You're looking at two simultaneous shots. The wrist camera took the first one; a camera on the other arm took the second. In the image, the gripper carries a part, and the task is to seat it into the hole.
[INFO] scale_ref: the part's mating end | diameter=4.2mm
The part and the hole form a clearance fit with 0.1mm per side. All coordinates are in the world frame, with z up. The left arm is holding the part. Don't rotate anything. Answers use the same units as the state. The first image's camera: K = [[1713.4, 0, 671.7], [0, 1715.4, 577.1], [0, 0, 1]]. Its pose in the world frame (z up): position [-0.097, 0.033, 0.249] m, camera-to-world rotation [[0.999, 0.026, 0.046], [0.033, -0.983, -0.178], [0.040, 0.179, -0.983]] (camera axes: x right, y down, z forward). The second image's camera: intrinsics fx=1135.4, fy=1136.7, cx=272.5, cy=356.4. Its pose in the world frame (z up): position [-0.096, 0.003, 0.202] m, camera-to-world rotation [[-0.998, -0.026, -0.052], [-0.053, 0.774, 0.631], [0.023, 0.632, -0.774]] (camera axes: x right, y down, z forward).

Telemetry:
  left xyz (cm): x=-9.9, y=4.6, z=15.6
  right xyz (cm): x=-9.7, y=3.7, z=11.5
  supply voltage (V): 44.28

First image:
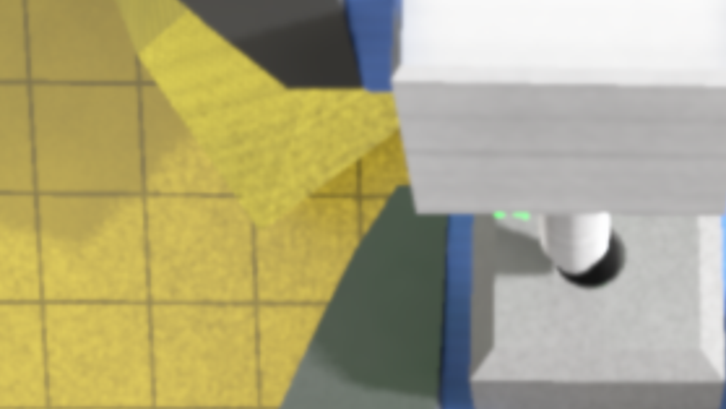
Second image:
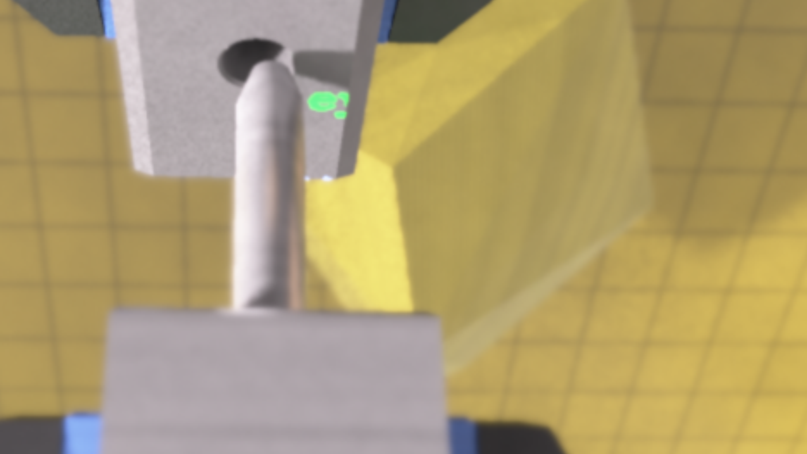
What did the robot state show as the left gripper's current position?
x=-9.9, y=4.6, z=15.6
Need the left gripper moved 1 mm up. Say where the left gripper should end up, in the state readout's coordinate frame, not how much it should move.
x=-9.9, y=4.6, z=15.7
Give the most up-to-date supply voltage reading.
44.28 V
